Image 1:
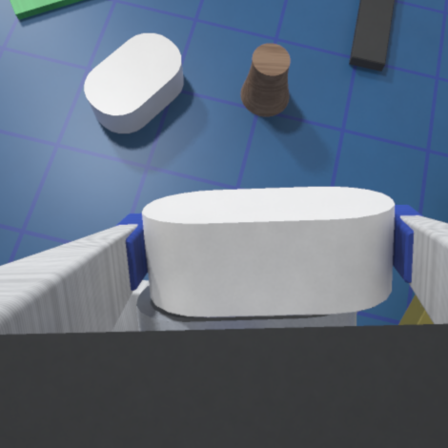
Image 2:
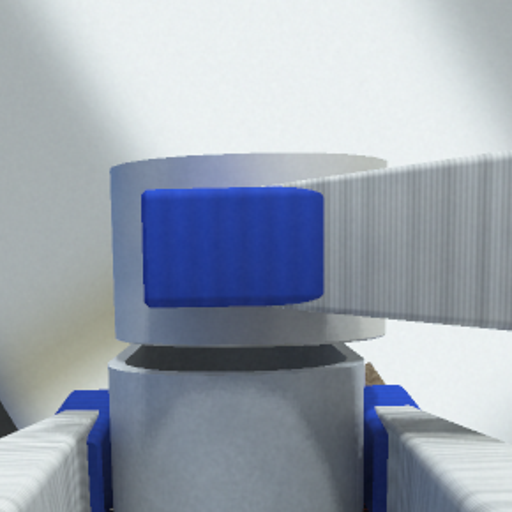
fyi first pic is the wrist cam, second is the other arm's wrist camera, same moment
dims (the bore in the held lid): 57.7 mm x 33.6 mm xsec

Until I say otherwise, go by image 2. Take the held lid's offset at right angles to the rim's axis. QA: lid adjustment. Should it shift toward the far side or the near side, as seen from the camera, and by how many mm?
Near side, 6 mm
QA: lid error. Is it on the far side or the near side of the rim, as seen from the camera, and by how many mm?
Far side, 6 mm
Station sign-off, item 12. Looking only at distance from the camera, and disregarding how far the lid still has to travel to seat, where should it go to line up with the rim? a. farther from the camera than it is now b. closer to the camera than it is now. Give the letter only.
b
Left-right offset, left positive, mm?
-2 mm
